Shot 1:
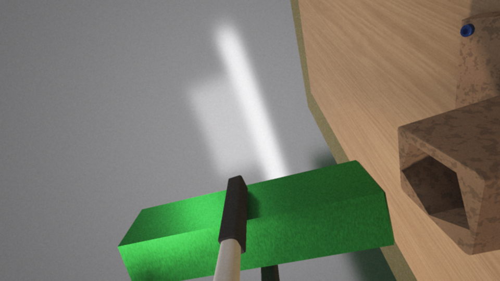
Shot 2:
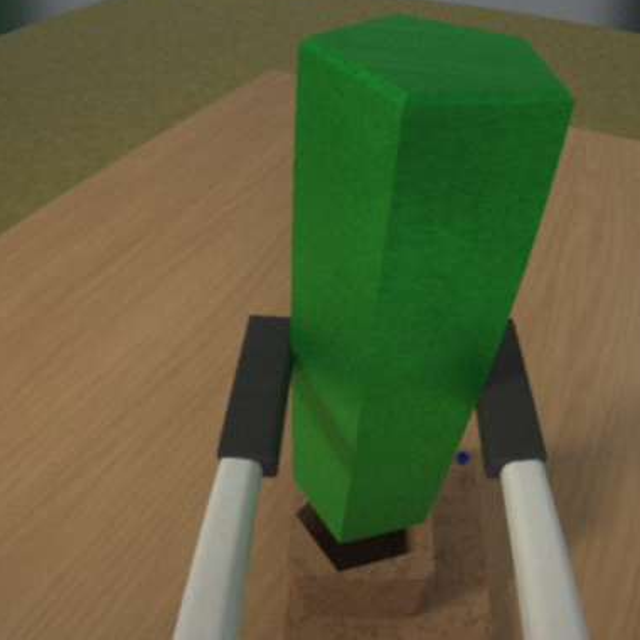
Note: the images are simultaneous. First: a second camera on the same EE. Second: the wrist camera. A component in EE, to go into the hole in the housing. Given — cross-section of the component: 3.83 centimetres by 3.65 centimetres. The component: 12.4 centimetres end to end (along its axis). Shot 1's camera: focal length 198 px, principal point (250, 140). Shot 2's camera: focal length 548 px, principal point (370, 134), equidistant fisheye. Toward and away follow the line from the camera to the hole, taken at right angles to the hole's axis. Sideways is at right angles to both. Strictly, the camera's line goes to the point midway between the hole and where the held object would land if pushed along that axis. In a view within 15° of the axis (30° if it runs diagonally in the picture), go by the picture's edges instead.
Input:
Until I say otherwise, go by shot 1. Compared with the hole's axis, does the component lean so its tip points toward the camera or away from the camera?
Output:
Away
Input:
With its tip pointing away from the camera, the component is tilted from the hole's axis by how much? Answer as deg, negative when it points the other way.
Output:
3
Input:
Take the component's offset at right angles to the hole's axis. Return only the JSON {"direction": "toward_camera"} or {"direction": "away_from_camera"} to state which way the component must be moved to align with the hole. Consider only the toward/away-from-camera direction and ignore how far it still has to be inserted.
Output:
{"direction": "away_from_camera"}
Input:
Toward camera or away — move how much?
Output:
1.3 mm away from the camera.
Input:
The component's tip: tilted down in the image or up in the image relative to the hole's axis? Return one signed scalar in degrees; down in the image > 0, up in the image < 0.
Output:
3
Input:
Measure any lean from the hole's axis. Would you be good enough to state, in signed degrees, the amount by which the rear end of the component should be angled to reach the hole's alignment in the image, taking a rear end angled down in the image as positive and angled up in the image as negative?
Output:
+3°
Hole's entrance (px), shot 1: (429, 184)
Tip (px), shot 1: (371, 199)
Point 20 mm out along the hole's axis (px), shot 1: (384, 196)
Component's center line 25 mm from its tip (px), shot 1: (319, 210)
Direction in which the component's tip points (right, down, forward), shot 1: [0.96, -0.25, -0.14]
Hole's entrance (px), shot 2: (361, 517)
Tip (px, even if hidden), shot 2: (364, 485)
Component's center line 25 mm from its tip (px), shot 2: (373, 443)
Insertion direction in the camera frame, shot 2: [-0.02, 0.89, 0.45]
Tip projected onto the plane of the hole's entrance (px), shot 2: (364, 520)
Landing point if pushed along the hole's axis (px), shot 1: (431, 184)
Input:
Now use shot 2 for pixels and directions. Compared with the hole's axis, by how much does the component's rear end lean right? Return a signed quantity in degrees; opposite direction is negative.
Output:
5
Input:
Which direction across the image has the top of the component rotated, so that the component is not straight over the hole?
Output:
Right
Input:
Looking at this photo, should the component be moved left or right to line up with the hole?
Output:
It should be moved left.
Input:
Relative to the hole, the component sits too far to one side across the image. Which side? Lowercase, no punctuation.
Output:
right
